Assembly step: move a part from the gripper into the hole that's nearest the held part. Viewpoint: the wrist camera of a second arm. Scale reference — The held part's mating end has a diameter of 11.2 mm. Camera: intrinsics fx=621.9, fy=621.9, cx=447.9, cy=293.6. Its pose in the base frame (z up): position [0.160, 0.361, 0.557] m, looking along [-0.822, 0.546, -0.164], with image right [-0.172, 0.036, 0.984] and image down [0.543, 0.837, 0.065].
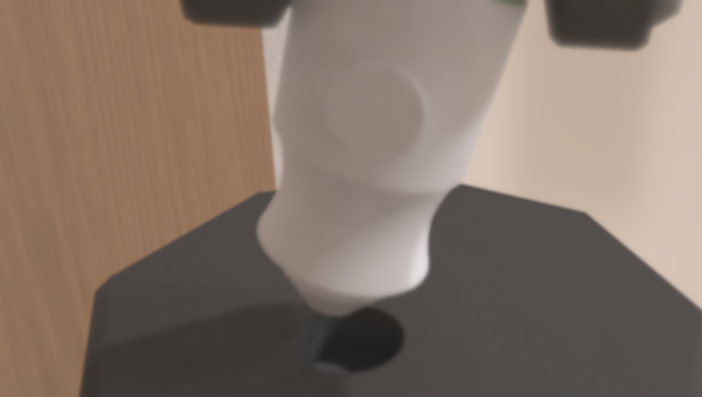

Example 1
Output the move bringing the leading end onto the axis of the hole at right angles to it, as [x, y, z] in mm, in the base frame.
[0.4, 0.2, 1.9]
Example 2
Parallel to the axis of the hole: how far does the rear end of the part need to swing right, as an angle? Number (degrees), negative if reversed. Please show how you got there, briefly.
Leading end at [330, 299]
20 mm back along its center line: [381, 111]
If it were straight, that would be at [317, 98]
The difference has a component of 63.0 px right
At about 12.27 px/mm, that's 63.0 / 12.27 = 5.1 mm
Its rear end leans asin(5.1 / 20) = 15° that way, so its leading end points left
Answer: -15
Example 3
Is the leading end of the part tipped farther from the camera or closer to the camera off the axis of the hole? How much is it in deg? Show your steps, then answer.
If it were straight, the part would be seen about 56° from end-on
It's seen about 54° from end-on
Its rear end leans 56 - 54 = 2° closer to the camera, so its leading end points farther from the camera
Answer: Farther, 2°
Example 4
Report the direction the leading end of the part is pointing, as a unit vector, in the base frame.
[0.04, 0.94, -0.34]
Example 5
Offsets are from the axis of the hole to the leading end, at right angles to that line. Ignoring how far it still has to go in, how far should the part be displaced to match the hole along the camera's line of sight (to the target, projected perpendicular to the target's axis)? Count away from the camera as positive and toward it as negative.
-1.0 mm
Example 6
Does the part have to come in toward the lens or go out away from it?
in
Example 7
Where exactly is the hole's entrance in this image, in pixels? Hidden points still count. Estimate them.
[349, 336]
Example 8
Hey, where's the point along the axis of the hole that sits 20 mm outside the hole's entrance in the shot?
[340, 150]
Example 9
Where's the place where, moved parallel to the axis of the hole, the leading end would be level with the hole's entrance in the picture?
[332, 331]
